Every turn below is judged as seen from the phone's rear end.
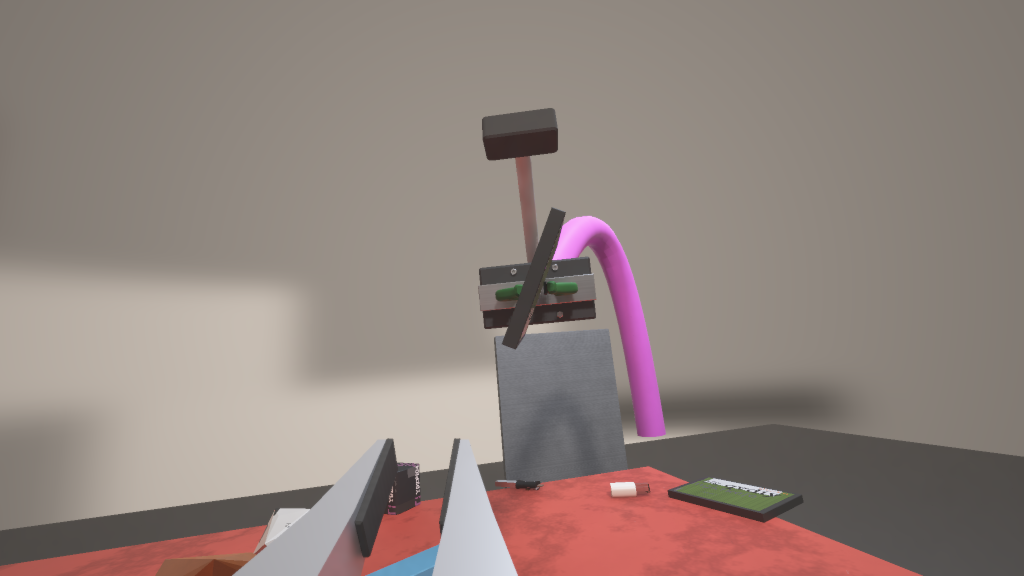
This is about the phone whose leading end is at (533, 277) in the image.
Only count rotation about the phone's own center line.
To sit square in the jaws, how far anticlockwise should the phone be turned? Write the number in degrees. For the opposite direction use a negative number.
-26
